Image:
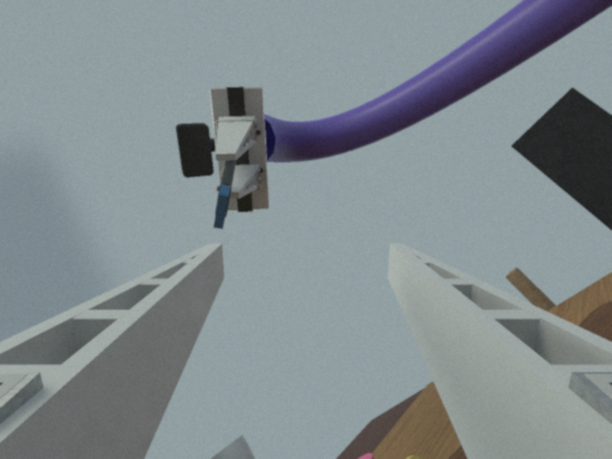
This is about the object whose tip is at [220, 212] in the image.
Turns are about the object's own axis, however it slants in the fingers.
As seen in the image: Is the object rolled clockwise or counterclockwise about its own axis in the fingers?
Clockwise

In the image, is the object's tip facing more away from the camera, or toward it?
Toward

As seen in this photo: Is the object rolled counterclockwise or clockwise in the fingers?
Clockwise

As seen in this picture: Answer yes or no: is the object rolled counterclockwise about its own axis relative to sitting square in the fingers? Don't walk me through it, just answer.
No
